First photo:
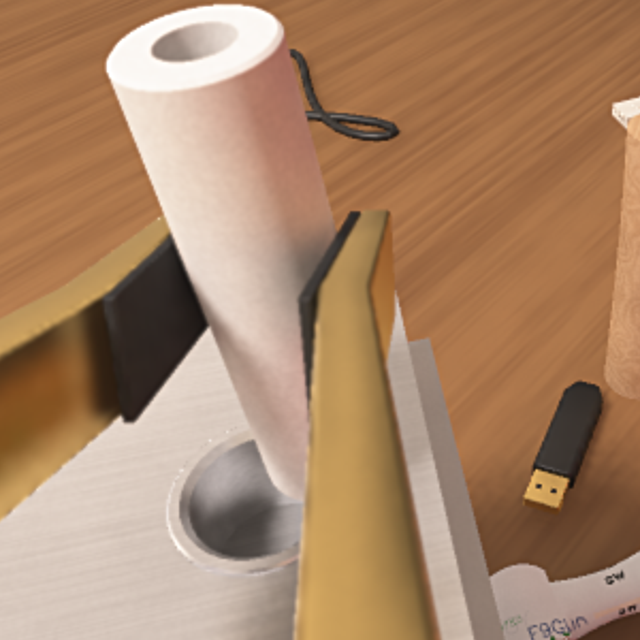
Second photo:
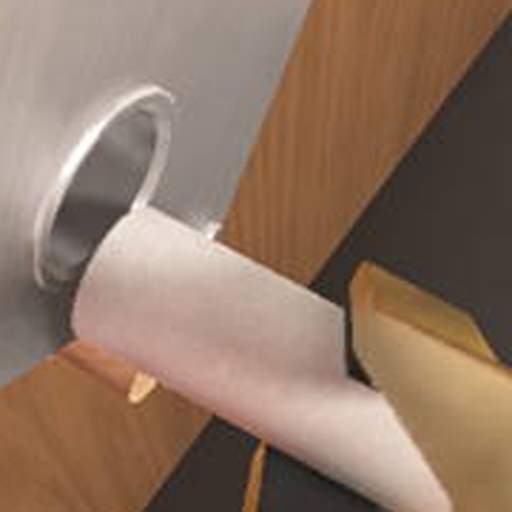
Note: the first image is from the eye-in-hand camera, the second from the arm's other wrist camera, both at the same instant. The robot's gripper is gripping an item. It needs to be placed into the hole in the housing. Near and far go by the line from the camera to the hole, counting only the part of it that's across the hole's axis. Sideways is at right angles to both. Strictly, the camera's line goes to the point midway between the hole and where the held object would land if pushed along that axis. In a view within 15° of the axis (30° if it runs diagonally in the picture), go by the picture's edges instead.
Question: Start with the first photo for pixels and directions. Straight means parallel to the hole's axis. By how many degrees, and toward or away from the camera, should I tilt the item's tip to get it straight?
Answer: 2 degrees, away from the camera.
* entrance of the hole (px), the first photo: [261, 488]
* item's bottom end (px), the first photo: [328, 449]
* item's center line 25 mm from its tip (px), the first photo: [292, 339]
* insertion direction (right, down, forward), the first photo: [0.01, 0.79, 0.61]
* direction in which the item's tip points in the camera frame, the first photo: [0.08, 0.79, 0.61]
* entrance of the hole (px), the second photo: [111, 194]
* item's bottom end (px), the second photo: [117, 273]
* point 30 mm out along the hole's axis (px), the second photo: [311, 319]
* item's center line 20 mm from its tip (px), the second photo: [247, 344]
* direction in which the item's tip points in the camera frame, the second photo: [-0.87, -0.47, 0.14]
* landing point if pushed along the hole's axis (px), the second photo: [96, 261]
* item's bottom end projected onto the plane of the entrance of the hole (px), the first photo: [331, 462]
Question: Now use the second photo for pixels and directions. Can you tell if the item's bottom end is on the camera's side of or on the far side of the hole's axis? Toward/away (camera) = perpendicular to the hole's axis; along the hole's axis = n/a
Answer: far side
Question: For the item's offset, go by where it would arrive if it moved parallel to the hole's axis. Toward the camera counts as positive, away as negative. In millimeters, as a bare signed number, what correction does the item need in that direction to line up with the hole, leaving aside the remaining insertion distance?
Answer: 8.0
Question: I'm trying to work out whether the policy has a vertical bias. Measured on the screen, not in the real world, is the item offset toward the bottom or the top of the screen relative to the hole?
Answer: Bottom
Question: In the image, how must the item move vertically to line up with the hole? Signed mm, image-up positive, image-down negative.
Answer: +8.2 mm
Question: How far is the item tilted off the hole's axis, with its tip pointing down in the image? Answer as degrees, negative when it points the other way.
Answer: 4
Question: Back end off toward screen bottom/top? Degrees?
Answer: Toward screen top, 4°
